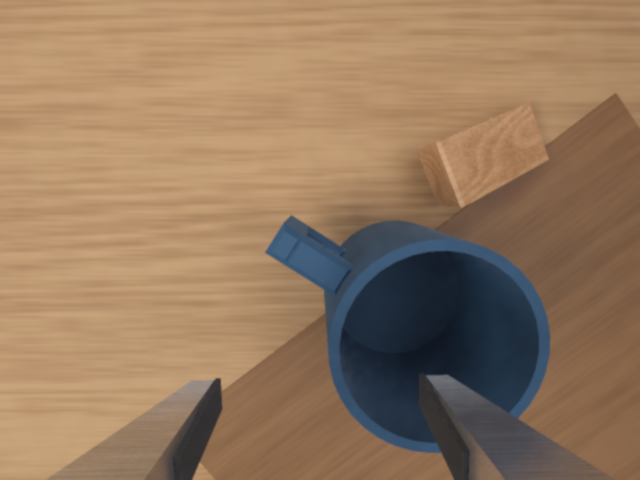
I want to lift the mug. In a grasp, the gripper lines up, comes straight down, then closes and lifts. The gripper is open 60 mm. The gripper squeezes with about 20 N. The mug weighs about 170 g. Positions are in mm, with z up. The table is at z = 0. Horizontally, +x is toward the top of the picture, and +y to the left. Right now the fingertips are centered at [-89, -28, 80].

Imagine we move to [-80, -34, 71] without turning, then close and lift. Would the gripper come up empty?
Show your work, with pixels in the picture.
Open fingertips: [248, 351] and [433, 347]
Their height above the table: 71 mm
Way in: clear.
The fingers overlap it by 5 mm from their tips.
Width at the pads: 4 mm
Once gripped, the pads press on it head-on.
Weight: about 170 g
Center of mass: [395, 301], 28 mm horizontally from the middle of where it's gripped
The pads can hold that.
Answer: No.

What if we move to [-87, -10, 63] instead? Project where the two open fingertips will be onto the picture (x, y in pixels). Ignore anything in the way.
[181, 363] and [355, 359]

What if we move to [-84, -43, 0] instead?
[288, 304] and [408, 302]

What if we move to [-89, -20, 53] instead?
[218, 357] and [380, 354]

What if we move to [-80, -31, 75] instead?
[235, 356] and [425, 352]
